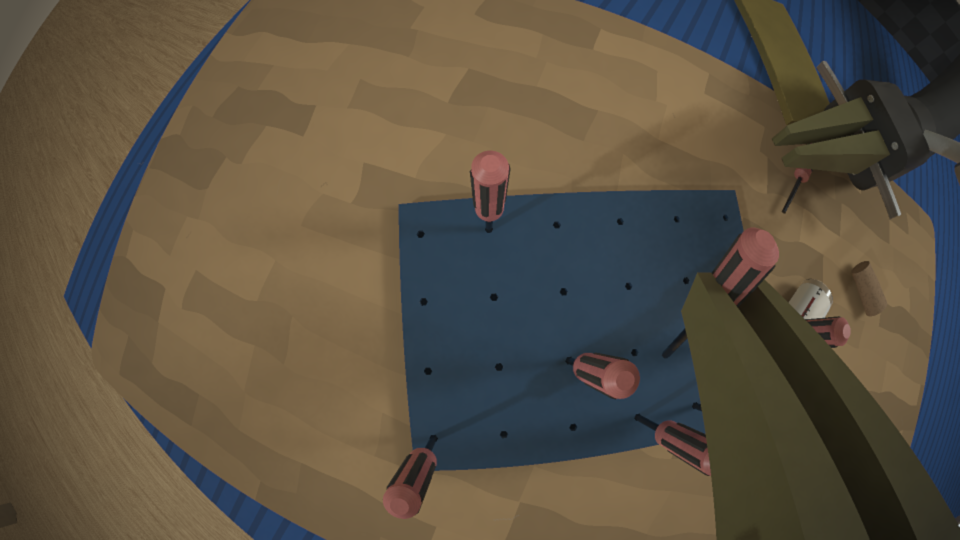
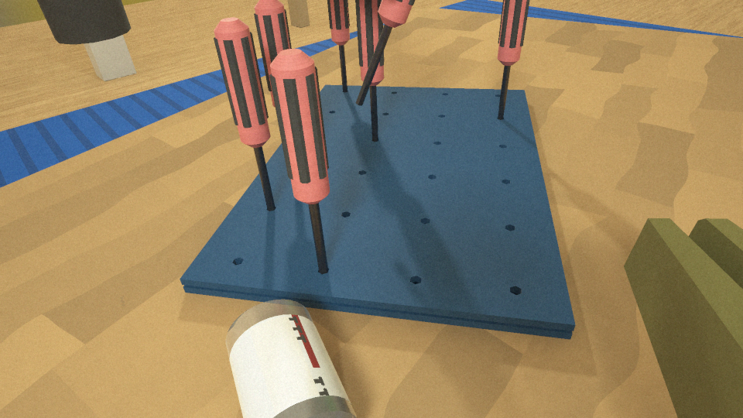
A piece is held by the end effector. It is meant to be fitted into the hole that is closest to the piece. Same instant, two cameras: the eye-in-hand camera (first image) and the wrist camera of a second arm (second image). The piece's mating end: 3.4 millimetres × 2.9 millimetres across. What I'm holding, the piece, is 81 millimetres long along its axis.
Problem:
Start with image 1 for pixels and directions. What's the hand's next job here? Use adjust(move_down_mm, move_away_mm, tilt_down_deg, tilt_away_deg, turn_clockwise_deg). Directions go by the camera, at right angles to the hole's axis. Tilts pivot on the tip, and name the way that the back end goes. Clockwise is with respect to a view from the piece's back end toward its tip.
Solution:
adjust(0.6, 0.1, 21, 9, -4)
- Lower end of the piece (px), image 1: (665, 355)
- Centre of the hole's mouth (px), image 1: (634, 352)
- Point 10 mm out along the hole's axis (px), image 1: (642, 353)
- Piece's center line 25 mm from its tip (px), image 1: (687, 331)
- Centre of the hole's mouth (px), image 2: (362, 172)
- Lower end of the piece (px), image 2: (359, 104)
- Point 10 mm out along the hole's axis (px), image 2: (361, 154)
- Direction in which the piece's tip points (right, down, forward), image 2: [-0.35, 0.74, 0.57]
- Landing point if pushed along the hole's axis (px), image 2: (363, 172)
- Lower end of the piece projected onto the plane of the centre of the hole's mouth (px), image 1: (634, 351)
